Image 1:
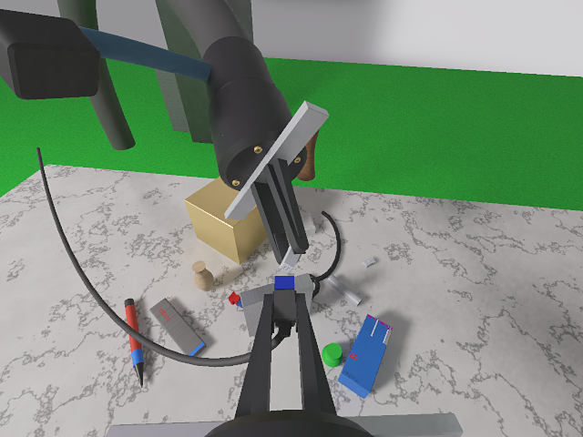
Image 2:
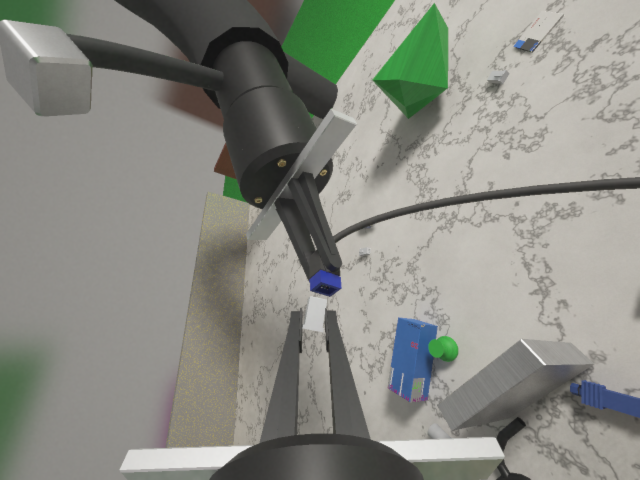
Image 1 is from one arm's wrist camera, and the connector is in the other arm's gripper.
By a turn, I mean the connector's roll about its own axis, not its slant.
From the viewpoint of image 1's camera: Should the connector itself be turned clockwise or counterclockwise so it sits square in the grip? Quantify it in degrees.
9° clockwise
